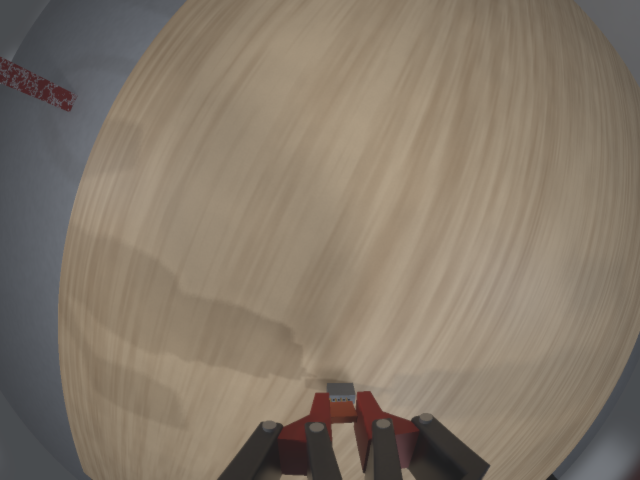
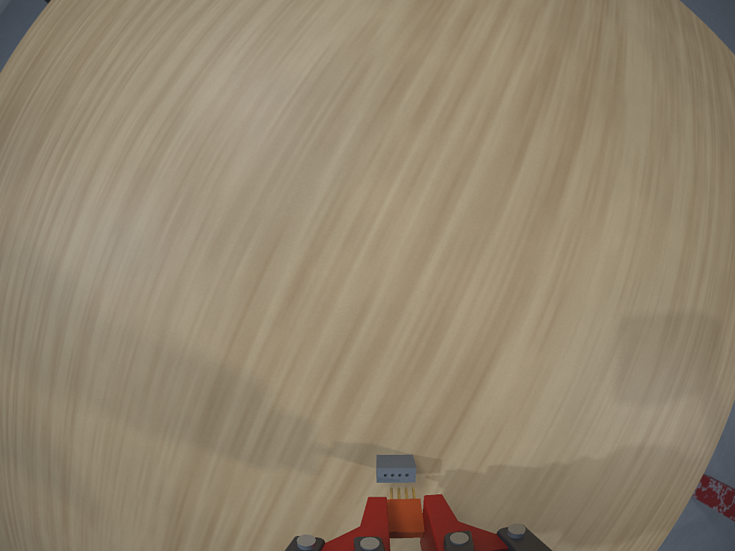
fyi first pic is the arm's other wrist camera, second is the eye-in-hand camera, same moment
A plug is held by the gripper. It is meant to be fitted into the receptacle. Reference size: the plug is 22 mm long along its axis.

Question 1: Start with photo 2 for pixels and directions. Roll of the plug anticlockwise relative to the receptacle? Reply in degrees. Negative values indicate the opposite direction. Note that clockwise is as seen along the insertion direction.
1
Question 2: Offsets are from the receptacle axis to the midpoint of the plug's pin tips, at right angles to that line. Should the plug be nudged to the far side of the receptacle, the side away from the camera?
No
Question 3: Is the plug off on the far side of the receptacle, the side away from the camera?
Yes
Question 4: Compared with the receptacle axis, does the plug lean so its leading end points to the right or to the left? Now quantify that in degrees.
Right, 3 degrees
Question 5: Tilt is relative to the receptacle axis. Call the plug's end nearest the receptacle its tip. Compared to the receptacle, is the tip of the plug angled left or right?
Right.
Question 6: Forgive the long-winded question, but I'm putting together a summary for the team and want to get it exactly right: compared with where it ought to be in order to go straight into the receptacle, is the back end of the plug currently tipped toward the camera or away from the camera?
Away
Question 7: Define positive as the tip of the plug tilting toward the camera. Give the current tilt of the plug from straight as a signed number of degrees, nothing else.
13
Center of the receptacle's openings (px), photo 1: (341, 400)
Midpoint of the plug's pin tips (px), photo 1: (338, 398)
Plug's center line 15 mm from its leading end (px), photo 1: (341, 412)
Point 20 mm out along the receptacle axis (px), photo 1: (344, 427)
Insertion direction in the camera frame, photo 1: [0.00, -0.04, 1.00]
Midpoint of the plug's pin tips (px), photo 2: (402, 488)
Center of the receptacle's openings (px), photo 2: (396, 475)
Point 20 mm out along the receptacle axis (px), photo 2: (400, 506)
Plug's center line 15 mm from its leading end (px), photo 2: (404, 519)
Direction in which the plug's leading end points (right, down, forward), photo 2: [0.02, -0.19, 0.98]
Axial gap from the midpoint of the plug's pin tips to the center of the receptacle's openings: 3 mm
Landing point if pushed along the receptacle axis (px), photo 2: (401, 483)
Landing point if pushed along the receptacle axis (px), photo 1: (337, 394)
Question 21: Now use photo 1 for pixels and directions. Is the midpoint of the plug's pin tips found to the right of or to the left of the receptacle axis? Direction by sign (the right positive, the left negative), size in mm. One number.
-1
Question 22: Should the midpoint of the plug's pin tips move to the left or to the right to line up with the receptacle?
Right
